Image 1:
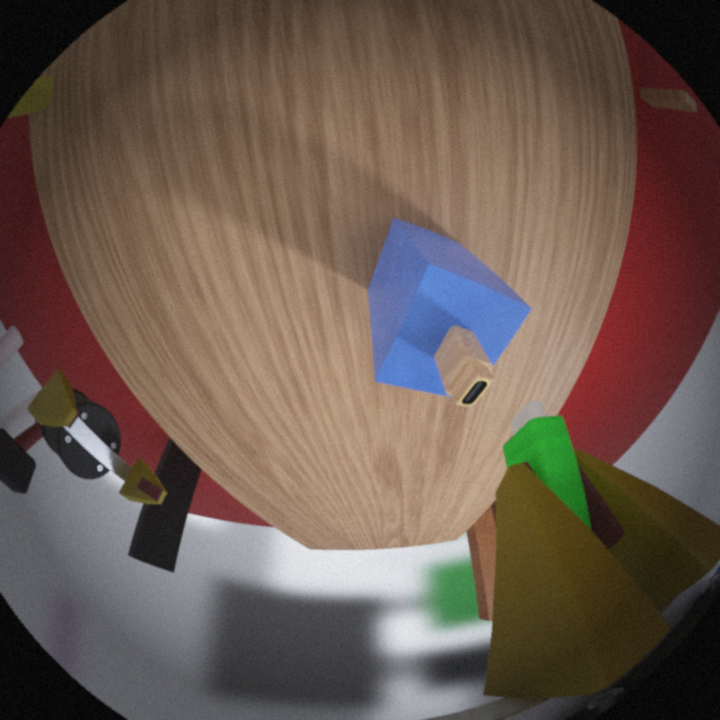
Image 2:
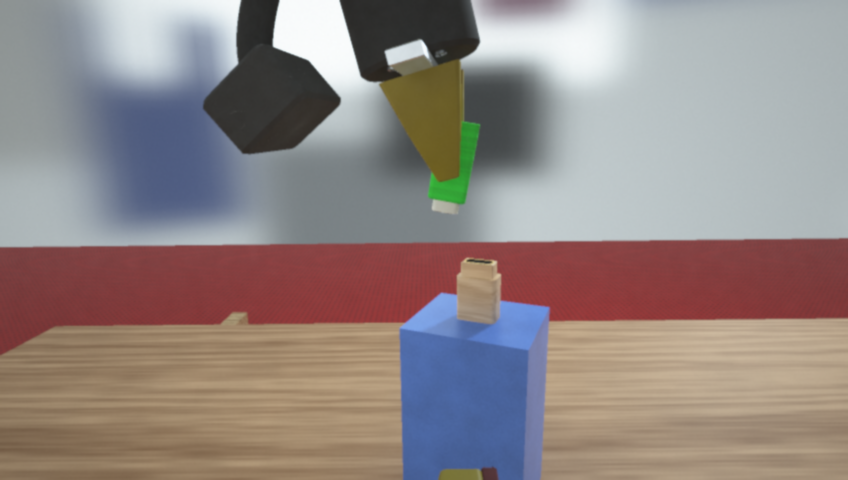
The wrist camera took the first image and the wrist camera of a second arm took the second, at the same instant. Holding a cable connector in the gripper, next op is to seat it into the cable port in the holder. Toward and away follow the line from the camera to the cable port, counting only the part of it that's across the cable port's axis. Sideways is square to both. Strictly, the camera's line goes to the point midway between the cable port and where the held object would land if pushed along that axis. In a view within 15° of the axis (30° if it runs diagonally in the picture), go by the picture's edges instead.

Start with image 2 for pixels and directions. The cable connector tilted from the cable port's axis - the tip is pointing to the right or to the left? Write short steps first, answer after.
Tip at (444, 211)
10 mm back along its center line: (448, 191)
If it were straight, that would be at (444, 191)
The difference has a component of 3.6 px to the right
At about 2.05 px/mm, that's 3.6 / 2.05 = 1.8 mm
Its back end leans asin(1.8 / 10) = 10° that way, so its tip points to the left
So: left
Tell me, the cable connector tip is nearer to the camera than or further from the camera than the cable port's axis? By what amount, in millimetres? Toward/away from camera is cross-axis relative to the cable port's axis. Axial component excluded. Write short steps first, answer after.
Image 2: tip at (444, 211), cable port at (479, 261)
Image 1: tip at (525, 412), cable port at (474, 393)
Let g be the gap along the axis, d the offset away from image 2's camera, and s the offset to the right in image 2
s ≈ -17.2 mm
In image 2 it looks 24.3 mm out along the axis: 0.96 g + 0.27 d + 0.01 s = 24.3
In image 1 it looks 11.7 mm across the axis (right is positive): 0.86 d - 0.5 s = 11.7
Solving: g = 24.5 mm, d = 3.6 mm
So: 3.6 mm further
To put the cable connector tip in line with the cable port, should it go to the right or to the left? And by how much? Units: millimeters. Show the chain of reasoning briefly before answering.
Tip at (444, 211), cable port at (479, 261)
Gap along the axis ≈ 24.4 mm
Pushed straight in, it lands at (444, 259)
Its miss has a component of 34.5 px to the left
Scale that way ≈ 2.01 px/mm
Offset = 34.5 / 2.01 = 17.2 mm
So: 17.2 mm right
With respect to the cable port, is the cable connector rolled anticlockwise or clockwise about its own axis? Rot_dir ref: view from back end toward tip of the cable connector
anticlockwise
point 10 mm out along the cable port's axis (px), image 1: (482, 413)
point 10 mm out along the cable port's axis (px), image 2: (479, 241)
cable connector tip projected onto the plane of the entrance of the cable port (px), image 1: (495, 357)
